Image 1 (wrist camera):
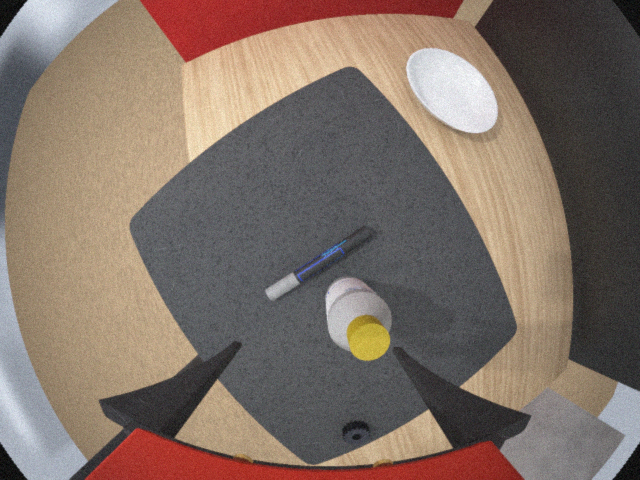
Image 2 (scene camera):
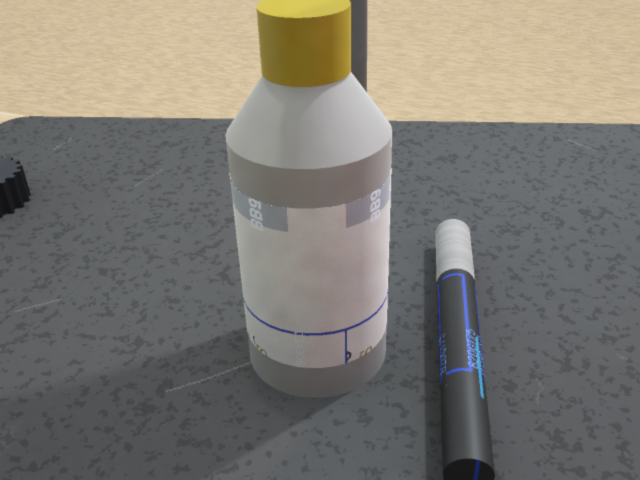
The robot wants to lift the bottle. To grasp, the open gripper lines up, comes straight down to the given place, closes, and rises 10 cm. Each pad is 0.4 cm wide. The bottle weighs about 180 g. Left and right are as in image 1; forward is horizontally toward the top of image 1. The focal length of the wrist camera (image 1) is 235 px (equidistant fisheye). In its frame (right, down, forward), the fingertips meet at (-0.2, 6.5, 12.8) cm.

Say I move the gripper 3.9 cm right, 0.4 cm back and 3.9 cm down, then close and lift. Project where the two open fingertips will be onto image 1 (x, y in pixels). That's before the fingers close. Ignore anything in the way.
(307, 330) and (423, 328)

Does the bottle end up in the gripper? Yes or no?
Yes

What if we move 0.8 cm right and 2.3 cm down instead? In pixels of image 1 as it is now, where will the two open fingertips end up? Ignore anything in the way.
(262, 332) and (393, 335)

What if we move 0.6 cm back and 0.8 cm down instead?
(246, 347) and (388, 352)

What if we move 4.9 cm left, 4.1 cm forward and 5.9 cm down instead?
(209, 267) and (314, 273)

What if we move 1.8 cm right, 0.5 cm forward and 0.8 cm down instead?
(272, 335) and (416, 335)

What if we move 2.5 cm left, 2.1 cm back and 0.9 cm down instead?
(215, 361) and (349, 373)

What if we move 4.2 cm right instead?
(310, 348) and (451, 341)

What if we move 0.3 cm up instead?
(240, 346) and (393, 351)

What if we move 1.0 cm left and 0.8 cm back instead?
(228, 354) and (376, 362)
